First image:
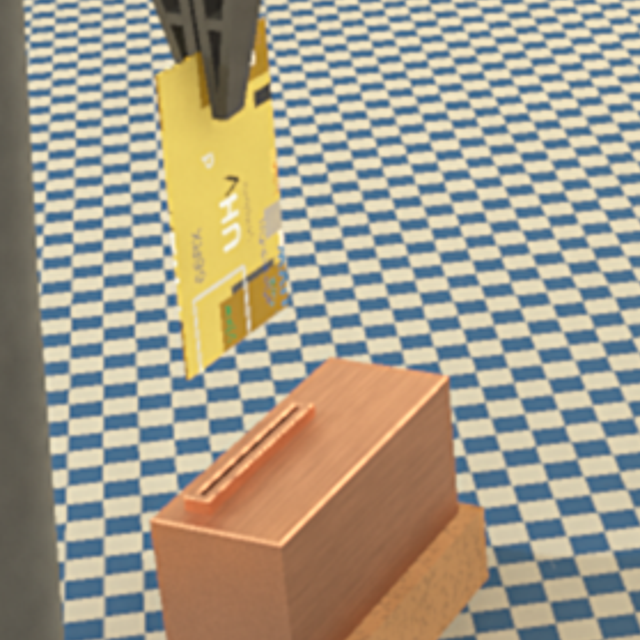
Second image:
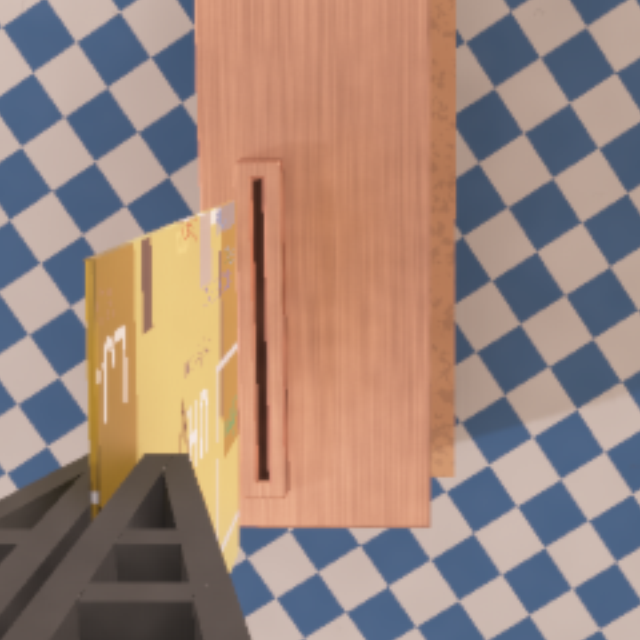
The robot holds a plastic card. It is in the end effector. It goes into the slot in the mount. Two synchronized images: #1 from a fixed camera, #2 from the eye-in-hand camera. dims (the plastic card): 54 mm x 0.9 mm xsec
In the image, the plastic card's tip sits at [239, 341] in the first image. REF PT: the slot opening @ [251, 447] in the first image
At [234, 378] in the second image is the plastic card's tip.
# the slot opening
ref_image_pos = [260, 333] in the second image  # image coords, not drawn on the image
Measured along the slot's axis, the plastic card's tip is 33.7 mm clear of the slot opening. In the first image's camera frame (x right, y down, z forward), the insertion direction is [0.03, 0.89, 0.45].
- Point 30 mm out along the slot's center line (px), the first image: [240, 353]
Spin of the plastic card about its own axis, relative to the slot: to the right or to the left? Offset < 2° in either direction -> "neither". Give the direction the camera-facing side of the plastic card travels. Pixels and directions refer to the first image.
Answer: neither
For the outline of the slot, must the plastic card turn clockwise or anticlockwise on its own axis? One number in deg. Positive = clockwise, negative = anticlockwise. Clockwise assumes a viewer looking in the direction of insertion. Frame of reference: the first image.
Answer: -0.5
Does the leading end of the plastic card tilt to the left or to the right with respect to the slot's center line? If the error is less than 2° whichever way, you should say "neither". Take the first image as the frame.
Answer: neither
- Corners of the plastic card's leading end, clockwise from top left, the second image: [230, 209], [236, 209], [239, 541], [233, 541]
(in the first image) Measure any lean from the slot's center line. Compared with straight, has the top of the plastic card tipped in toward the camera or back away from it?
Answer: It has tipped 2.0 degrees back away from the camera.
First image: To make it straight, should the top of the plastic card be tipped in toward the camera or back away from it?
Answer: It should be tipped 2.0 degrees in toward the camera.
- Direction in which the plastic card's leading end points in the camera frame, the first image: [0.02, 0.91, 0.42]
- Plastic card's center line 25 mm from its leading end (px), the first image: [231, 258]
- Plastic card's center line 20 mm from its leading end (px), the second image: [214, 406]
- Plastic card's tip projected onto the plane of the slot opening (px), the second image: [260, 333]
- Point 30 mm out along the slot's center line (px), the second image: [237, 372]
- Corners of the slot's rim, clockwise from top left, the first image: [199, 491], [294, 404], [299, 405], [205, 492]
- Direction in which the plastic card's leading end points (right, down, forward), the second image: [0.03, -0.11, 0.99]
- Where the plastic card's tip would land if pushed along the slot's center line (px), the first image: [251, 447]
